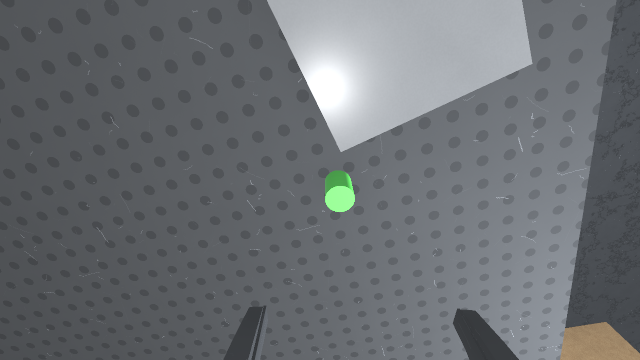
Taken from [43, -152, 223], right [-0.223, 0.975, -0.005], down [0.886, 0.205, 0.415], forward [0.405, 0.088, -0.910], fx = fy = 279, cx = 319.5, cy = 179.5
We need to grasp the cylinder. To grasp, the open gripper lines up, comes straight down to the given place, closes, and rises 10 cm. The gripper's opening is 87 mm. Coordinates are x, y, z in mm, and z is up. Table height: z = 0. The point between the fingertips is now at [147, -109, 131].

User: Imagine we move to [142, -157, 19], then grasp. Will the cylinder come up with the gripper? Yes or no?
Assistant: No

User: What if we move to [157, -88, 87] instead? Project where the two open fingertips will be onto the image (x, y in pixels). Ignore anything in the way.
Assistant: [310, 270] and [449, 272]

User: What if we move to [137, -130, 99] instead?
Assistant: [242, 245] and [401, 247]

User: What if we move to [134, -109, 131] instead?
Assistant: [271, 292] and [466, 295]
